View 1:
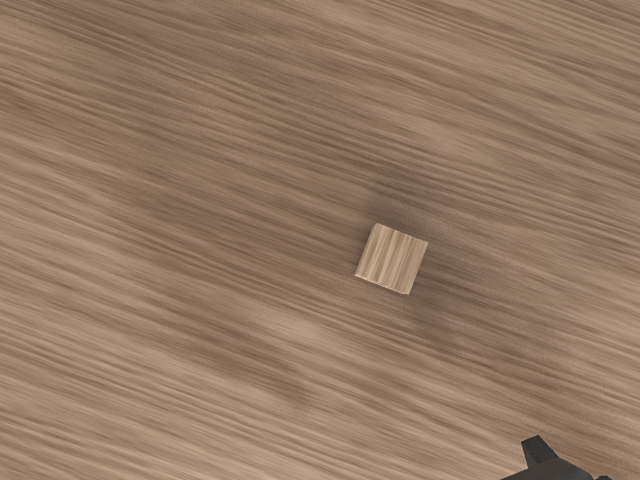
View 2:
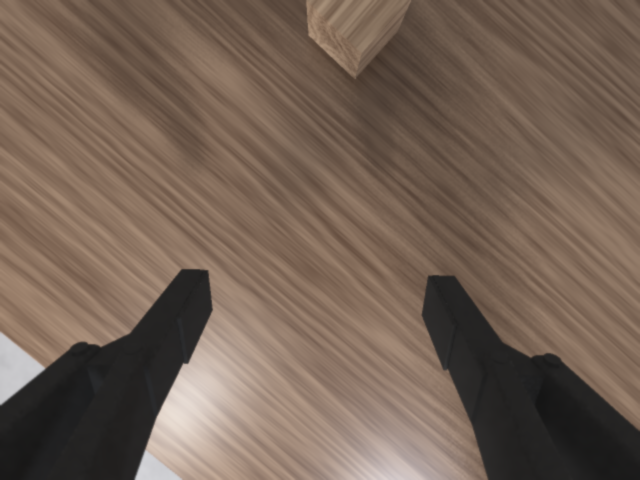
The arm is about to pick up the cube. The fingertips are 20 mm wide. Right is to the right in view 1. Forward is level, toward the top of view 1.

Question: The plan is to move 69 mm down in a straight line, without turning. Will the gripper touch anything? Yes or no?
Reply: Yes
